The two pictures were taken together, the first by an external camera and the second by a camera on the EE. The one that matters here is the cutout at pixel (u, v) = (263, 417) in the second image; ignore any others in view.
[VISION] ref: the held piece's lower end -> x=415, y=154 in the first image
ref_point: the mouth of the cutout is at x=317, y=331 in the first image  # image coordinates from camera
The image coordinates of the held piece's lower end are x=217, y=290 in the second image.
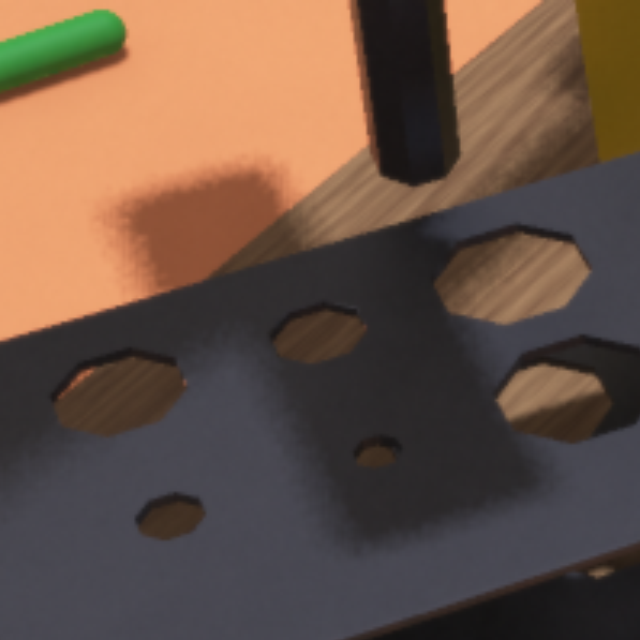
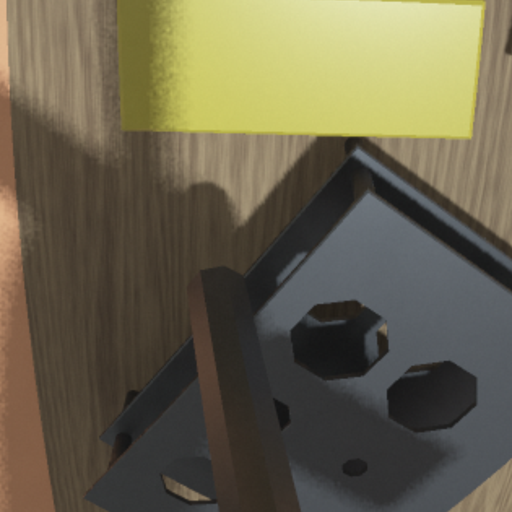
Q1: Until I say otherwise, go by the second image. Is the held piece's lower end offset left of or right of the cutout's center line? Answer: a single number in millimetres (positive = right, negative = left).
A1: -12.5
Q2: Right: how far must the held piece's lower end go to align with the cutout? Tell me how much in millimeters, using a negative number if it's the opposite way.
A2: 12.5
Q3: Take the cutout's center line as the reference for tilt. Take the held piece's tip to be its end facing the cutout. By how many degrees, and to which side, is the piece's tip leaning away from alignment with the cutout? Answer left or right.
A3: 11 degrees, left
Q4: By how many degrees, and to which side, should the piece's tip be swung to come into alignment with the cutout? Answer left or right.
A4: 11 degrees, right
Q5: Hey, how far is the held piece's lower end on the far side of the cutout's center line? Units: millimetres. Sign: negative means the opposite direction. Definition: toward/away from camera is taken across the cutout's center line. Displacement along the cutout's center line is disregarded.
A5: -37.1
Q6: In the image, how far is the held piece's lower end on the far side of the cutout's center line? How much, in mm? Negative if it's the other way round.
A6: -37.1
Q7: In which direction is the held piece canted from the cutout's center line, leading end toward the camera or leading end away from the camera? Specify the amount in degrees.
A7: toward, 5°
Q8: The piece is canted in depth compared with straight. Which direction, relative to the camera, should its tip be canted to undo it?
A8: Away from the camera
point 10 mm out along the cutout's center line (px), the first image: x=303, y=273
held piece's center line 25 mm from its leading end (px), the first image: x=399, y=24
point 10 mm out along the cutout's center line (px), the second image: x=262, y=445
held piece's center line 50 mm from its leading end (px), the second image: x=251, y=470
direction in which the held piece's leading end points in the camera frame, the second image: [-0.18, -0.43, 0.88]
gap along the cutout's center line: 2.5 mm
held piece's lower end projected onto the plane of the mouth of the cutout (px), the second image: x=217, y=284
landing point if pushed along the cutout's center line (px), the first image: x=418, y=168
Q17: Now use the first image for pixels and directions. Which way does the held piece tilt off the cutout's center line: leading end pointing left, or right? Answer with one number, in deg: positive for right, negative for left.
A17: -3
